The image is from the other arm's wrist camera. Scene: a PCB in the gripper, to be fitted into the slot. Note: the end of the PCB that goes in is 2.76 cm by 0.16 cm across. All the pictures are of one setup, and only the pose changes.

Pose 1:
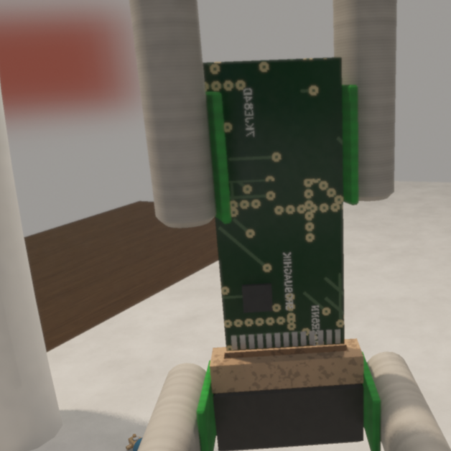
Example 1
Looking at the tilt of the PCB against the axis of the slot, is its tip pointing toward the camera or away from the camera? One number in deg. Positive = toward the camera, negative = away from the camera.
0

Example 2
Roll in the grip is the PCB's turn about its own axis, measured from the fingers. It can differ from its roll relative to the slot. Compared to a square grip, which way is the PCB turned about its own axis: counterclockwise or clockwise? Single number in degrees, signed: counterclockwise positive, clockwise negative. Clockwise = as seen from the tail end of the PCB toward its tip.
-20

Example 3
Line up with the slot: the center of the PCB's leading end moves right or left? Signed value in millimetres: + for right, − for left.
0

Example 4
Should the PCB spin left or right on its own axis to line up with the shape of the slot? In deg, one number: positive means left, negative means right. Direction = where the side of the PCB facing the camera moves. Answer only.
0

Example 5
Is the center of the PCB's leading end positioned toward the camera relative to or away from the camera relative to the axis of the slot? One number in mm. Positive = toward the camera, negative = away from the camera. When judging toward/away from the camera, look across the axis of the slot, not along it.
0

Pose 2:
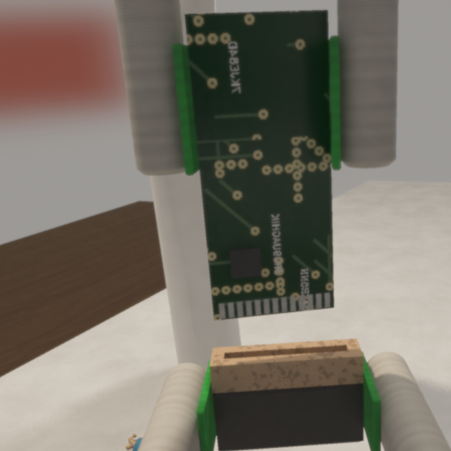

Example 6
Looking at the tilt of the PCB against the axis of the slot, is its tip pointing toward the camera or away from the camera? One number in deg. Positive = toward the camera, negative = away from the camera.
0

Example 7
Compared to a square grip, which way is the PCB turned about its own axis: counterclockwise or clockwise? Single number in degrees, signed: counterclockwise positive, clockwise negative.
12

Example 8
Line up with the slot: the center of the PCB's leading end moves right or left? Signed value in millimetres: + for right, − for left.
2

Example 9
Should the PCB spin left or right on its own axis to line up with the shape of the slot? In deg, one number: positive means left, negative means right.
6

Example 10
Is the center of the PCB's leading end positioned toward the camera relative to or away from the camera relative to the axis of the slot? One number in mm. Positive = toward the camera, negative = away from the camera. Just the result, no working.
0

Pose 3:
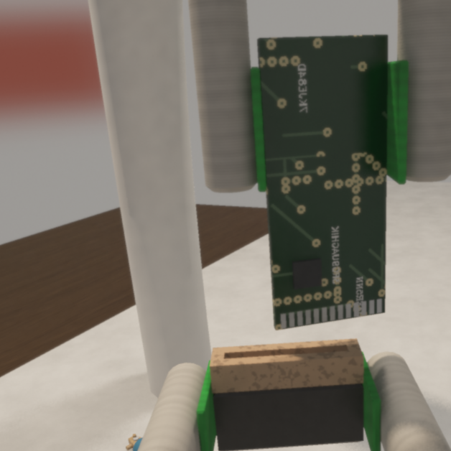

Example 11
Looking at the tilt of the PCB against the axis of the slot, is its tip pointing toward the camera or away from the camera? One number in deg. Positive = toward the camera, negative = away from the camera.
0

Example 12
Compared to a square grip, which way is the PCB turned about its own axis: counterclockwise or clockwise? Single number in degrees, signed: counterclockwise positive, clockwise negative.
12

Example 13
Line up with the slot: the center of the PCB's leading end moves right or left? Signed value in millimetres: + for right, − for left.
-11

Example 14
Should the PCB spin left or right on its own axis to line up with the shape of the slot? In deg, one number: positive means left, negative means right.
12

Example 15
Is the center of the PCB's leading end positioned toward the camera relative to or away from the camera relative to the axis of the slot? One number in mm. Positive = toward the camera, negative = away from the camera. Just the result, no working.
-5
